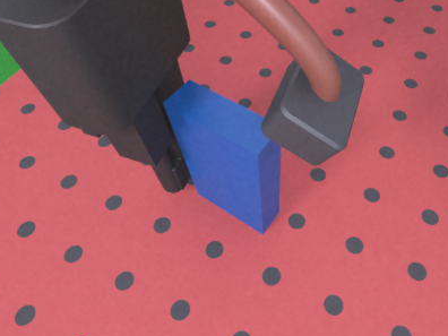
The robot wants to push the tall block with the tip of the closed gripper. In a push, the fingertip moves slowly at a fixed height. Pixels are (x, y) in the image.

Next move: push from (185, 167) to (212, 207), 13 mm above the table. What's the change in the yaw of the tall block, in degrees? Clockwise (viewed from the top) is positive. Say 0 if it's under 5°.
-28
